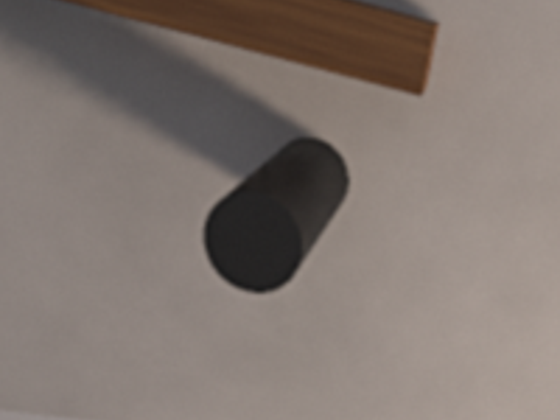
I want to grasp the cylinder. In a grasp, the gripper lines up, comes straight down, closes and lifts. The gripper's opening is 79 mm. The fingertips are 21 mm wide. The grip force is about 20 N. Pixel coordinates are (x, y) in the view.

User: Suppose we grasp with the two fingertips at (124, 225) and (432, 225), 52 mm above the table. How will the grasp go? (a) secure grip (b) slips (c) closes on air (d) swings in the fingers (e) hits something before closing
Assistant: a
